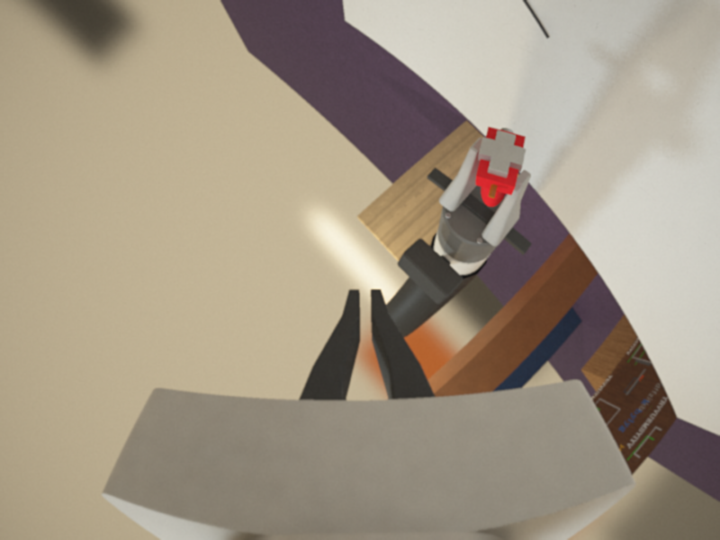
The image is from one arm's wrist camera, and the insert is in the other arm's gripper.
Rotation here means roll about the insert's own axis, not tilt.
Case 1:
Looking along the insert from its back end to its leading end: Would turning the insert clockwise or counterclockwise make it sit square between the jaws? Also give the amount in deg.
counterclockwise, 23°
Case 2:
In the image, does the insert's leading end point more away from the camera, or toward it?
toward
